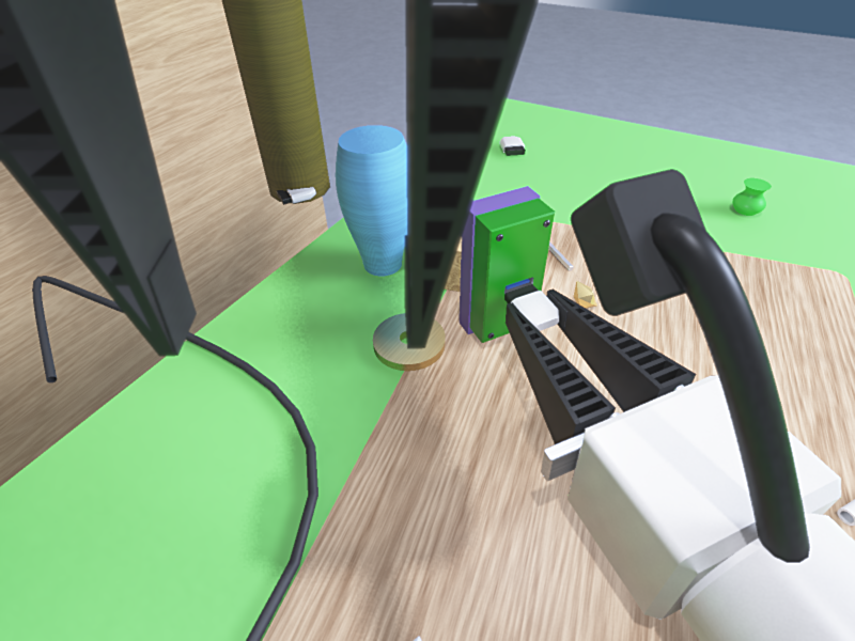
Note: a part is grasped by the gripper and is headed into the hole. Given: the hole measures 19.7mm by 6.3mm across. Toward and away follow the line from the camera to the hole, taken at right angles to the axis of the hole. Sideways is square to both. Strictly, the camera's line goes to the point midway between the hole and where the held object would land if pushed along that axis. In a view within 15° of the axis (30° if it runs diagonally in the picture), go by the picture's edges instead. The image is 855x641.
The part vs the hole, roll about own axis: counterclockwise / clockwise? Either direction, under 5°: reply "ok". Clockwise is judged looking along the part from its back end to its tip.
ok
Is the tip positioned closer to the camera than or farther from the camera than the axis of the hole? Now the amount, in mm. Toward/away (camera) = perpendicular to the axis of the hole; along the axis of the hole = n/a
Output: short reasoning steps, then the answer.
Tip at (518, 291), hole at (519, 285)
Gap along the axis ≈ 2.3 mm
Pushed straight in, it lands at (516, 289)
Its miss has a component of 1.2 px farther from the camera
Scale that way ≈ 1.06 px/mm
Offset = 1.2 / 1.06 = 1.1 mm
So: farther, 1.1 mm
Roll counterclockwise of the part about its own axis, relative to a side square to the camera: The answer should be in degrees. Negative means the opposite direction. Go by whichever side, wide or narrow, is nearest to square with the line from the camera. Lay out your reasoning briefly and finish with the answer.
Across its tip, its midline runs from (504, 296) to (532, 287)
Square to the camera, that would run from (506, 302) to (531, 281)
So it's rolled about 32° clockwise
So: -32
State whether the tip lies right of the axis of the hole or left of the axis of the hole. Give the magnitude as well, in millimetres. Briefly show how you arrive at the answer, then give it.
Tip at (518, 291), hole at (519, 285)
Gap along the axis ≈ 2.3 mm
Pushed straight in, it lands at (516, 289)
Its miss has a component of 4.7 px left
Scale that way ≈ 1.72 px/mm
Offset = 4.7 / 1.72 = 2.7 mm
So: left, 2.7 mm
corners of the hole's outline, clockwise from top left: (505, 286), (533, 276), (532, 284), (504, 294)
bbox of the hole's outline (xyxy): [504, 276, 533, 294]
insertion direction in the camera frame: [-0.43, -0.61, 0.66]
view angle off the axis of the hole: 52°
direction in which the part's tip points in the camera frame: [-0.39, -0.63, 0.67]
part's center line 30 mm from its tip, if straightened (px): (548, 323)
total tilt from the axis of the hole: 2°
